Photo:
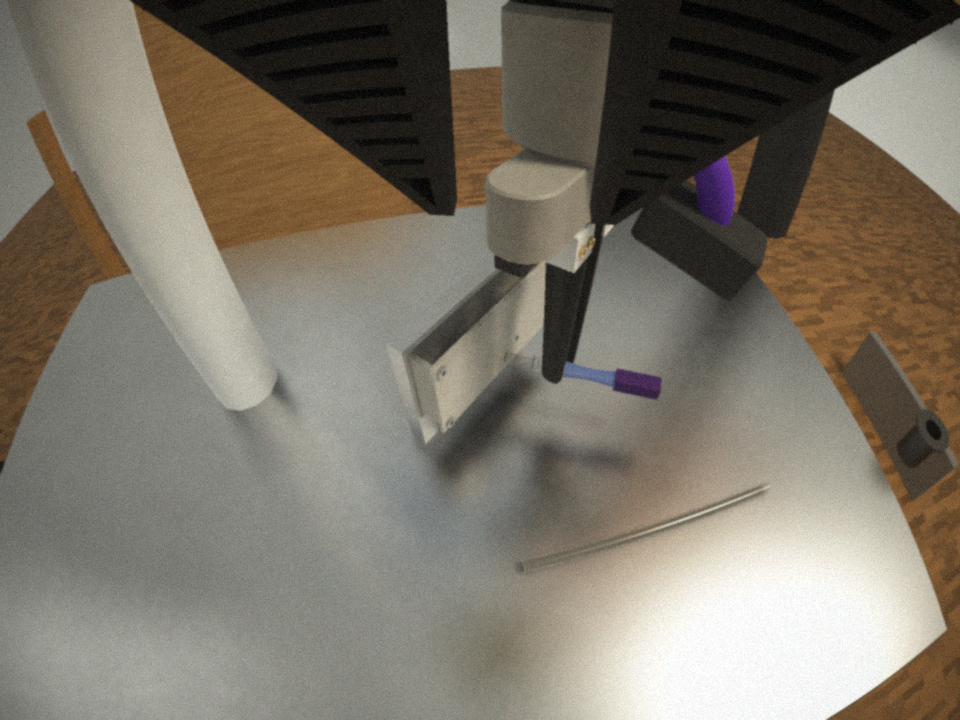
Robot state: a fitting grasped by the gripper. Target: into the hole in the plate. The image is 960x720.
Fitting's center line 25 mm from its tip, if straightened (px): (541, 376)
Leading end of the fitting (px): (505, 356)
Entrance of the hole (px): (515, 340)
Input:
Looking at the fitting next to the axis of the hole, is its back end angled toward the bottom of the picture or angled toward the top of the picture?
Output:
Up
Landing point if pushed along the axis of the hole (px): (501, 355)
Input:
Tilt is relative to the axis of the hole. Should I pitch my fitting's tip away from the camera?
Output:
Yes.
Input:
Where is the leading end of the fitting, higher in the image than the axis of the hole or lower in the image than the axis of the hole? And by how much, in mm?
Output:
Lower, 12 mm
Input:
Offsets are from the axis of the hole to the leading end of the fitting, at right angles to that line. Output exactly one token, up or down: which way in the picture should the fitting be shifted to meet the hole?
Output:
up
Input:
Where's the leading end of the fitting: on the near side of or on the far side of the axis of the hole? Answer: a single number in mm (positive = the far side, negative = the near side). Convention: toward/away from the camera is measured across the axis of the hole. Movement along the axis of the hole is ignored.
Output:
-9
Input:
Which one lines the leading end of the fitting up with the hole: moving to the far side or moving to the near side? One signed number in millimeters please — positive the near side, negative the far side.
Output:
-9
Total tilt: 21°
